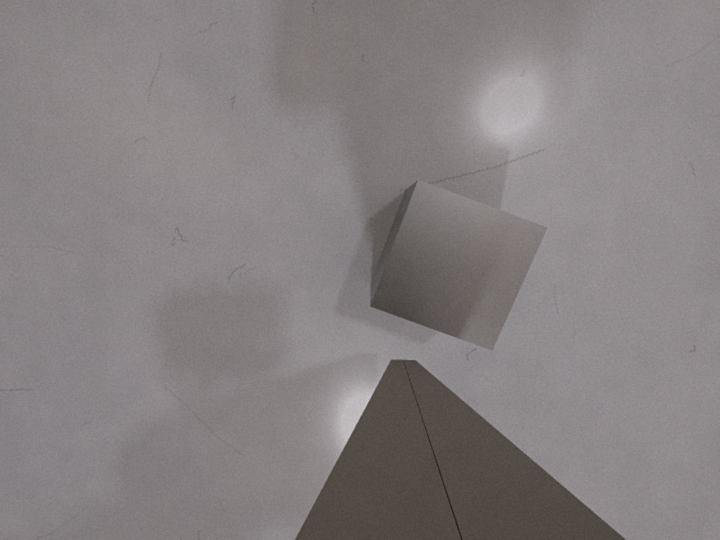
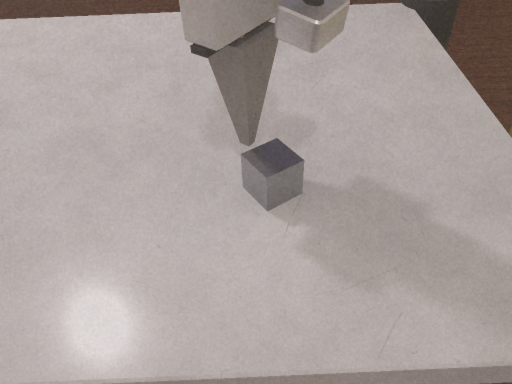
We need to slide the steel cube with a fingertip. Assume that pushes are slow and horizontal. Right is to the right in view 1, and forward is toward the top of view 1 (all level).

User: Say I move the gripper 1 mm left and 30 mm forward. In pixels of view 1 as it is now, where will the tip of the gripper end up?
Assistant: (402, 284)

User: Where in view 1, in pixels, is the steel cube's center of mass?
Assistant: (442, 259)

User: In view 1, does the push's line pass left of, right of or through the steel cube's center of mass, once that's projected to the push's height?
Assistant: Left of it

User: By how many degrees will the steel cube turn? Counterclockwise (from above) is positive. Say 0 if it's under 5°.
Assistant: -22

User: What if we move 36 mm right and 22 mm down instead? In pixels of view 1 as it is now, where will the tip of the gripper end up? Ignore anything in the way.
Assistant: (489, 349)

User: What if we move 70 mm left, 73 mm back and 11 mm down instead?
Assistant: (221, 529)
